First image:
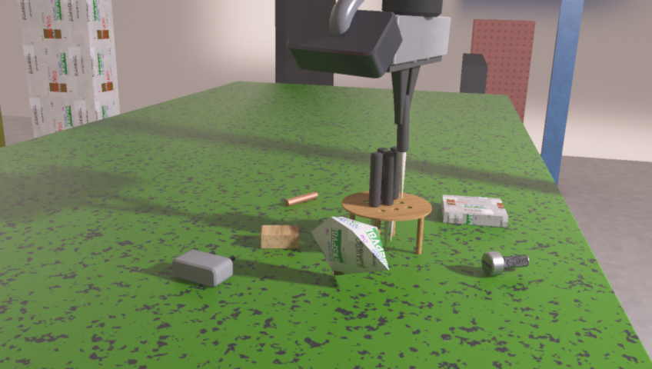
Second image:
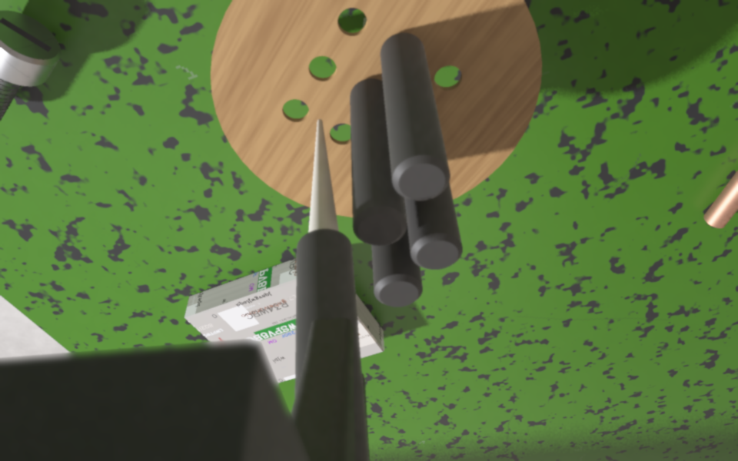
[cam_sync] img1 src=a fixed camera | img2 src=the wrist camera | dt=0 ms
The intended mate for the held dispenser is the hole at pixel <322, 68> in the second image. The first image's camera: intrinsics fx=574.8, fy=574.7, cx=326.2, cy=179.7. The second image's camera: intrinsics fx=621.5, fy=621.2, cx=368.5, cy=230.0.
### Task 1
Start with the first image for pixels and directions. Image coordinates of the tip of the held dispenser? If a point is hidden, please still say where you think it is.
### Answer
[401, 197]
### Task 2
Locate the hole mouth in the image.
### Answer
[395, 209]
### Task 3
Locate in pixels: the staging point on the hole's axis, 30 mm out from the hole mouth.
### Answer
[397, 174]
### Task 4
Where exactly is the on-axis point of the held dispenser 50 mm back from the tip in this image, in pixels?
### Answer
[402, 139]
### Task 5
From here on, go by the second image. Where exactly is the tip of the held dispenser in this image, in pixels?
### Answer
[319, 121]
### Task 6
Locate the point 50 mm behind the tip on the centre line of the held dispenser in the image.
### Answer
[325, 286]
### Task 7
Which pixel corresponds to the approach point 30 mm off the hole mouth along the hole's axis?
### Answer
[319, 147]
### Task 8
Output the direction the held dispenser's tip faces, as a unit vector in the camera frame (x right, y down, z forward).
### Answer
[-0.08, -0.68, 0.73]
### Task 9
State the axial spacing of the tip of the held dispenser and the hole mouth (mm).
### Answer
7.8 mm
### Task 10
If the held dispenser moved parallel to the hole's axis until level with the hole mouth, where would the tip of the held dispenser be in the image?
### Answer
[320, 102]
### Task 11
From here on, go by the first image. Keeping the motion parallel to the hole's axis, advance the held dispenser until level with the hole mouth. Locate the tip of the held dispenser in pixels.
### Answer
[401, 206]
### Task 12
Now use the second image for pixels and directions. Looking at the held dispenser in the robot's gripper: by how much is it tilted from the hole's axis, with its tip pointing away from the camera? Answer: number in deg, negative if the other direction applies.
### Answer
0
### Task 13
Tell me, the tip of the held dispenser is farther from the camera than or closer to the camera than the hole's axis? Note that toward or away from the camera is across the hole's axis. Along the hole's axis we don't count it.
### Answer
farther
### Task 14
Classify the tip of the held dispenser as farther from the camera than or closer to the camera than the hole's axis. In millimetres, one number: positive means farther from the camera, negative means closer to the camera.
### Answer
+8.9
